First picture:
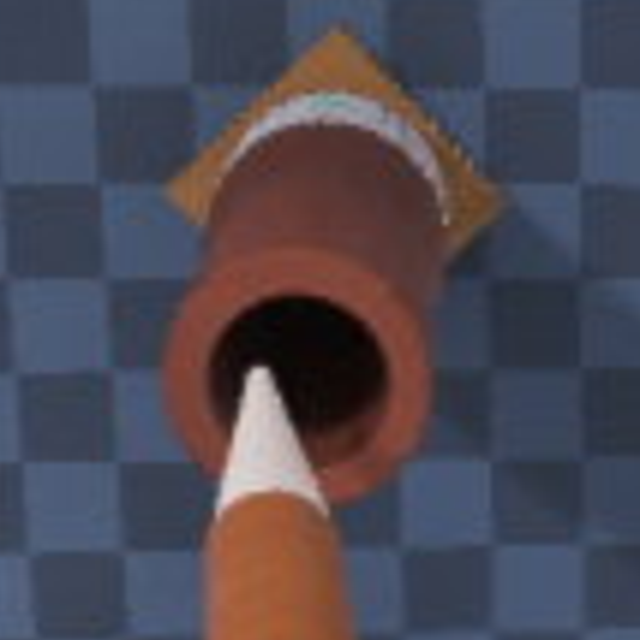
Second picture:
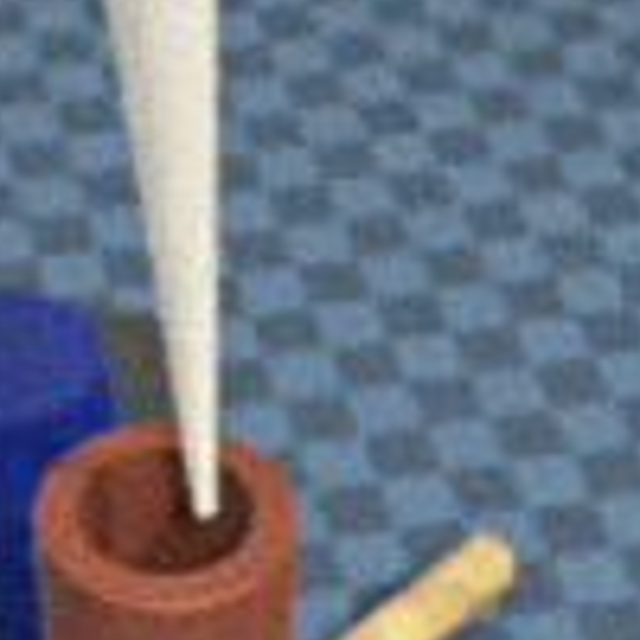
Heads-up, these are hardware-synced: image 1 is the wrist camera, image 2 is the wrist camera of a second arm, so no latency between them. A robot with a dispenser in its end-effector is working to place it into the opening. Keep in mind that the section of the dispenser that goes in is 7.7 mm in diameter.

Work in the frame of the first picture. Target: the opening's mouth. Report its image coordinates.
(299, 383)

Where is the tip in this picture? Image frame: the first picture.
(259, 376)

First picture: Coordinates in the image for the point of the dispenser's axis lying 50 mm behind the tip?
(274, 559)

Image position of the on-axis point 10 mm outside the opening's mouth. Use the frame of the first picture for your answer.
(293, 410)

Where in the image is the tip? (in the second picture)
(204, 508)

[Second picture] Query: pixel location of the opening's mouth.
(165, 510)

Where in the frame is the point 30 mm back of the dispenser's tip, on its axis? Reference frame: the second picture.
(172, 142)

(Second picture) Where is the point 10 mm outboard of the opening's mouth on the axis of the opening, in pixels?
(164, 403)

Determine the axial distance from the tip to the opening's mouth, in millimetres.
0.2 mm

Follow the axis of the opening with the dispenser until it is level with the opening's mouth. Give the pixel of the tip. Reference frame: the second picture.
(204, 510)

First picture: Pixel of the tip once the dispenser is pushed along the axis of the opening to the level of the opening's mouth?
(259, 375)

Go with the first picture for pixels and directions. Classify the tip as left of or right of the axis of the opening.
left

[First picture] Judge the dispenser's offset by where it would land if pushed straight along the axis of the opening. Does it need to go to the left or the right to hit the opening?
right

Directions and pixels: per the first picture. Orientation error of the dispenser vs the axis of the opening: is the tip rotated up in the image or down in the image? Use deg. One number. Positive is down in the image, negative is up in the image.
-1

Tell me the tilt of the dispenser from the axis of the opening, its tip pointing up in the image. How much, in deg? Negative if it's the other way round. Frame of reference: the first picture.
1

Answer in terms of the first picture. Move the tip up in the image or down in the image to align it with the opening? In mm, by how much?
down, 0.7 mm

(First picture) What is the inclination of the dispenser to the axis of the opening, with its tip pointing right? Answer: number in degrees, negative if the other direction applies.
-4
